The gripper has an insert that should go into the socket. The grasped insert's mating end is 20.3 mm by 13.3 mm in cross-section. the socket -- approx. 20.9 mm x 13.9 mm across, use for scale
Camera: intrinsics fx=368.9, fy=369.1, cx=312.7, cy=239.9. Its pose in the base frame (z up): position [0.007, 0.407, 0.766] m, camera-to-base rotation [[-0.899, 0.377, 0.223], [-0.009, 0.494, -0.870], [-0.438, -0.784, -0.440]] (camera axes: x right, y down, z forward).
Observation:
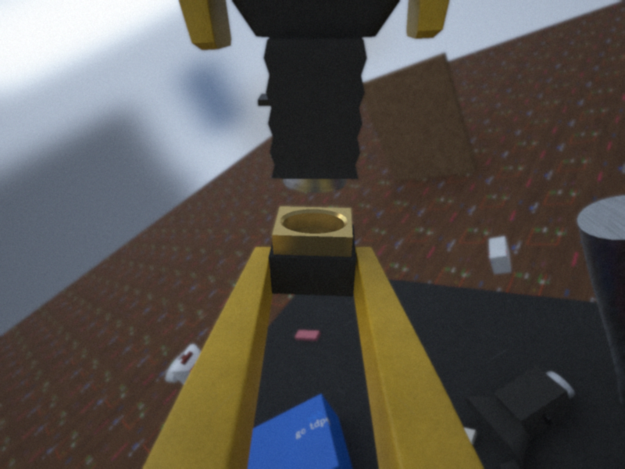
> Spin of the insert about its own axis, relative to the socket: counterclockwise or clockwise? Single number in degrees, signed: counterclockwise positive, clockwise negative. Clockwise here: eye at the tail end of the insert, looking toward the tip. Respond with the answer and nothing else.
3

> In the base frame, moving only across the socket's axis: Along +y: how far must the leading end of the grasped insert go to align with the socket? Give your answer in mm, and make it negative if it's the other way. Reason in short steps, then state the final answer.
Move right ≈ -0.5 mm, along [-0.90, -0.01, -0.43]
Move to the far side ≈ -0.7 mm, along [-0.03, -1.00, 0.08]
y: -0.5 × -0.01 + -0.7 × -1.0 = 0.7 mm
So: 0.7

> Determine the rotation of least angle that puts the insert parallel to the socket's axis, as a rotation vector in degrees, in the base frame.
[-1, 0, -1]

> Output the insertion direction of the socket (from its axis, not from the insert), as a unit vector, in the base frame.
[0.43, -0.09, -0.90]

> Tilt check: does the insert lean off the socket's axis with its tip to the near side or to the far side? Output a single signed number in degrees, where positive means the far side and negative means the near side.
-2

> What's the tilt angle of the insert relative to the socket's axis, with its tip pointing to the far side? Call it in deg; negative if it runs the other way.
-2

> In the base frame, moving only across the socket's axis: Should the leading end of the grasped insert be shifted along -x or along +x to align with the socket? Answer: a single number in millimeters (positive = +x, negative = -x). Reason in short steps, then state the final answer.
Move right ≈ -0.5 mm, along [-0.90, -0.01, -0.43]
Move to the far side ≈ -0.7 mm, along [-0.03, -1.00, 0.08]
x: -0.5 × -0.9 + -0.7 × -0.03 = 0.5 mm
So: 0.5

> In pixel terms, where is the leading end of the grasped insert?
(315,184)

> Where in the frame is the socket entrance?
(313,220)

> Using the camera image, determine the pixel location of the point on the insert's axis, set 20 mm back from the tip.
(315,120)

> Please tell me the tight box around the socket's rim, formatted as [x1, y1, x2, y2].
[283, 210, 344, 231]

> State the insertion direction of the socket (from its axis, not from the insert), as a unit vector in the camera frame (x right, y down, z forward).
[0.00, 0.82, 0.57]

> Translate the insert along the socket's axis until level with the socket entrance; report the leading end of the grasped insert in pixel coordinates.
(315,219)

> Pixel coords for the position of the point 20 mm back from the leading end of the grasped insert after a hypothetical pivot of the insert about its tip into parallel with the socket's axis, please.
(315,120)

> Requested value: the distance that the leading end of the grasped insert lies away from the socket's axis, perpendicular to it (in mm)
0.8 mm
